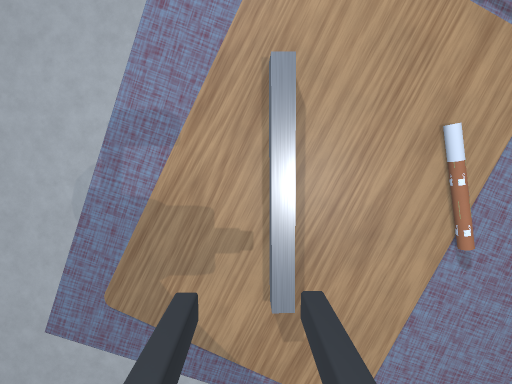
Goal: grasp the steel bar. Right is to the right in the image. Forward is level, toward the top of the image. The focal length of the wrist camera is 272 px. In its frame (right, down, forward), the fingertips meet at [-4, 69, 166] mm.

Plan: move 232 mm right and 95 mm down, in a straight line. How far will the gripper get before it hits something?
All the way

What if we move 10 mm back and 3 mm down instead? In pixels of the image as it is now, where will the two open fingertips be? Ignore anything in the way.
[199, 319] and [299, 318]

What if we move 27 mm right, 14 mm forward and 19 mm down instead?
[244, 271] and [335, 270]
